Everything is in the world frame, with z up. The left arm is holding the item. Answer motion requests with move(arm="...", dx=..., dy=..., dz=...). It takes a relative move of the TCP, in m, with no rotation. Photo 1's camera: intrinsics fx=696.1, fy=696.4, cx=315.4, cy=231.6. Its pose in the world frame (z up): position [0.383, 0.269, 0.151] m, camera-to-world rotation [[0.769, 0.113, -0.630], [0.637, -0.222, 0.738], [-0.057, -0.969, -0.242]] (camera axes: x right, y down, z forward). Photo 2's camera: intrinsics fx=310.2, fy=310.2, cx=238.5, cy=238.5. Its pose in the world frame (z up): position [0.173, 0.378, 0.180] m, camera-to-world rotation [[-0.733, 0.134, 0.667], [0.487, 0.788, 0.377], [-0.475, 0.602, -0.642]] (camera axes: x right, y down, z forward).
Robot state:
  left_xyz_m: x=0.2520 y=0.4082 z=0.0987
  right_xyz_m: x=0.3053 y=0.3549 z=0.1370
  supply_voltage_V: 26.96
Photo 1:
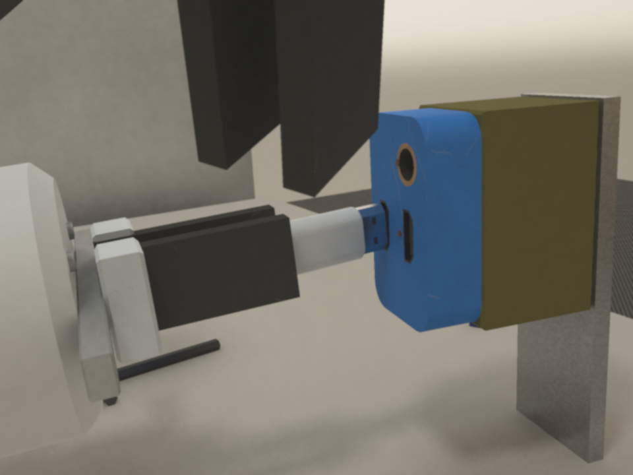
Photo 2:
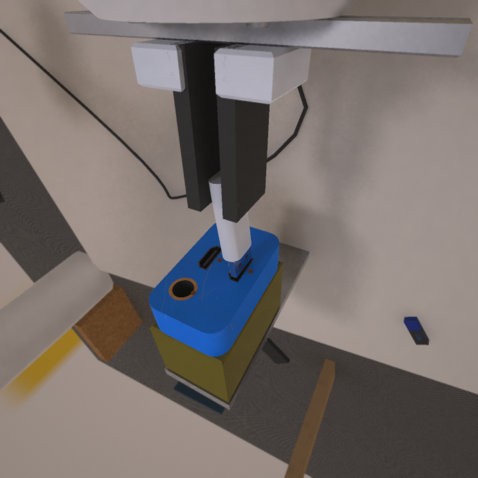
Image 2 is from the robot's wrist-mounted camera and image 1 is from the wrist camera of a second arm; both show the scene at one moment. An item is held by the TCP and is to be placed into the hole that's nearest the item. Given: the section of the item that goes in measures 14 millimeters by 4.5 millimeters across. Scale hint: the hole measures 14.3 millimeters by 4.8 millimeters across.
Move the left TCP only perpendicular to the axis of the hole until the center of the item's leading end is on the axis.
move(arm="left", dx=0.0000, dy=0.0000, dz=0.0001)

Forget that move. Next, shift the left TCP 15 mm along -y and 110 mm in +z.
move(arm="left", dx=0.0000, dy=-0.0150, dz=0.1100)
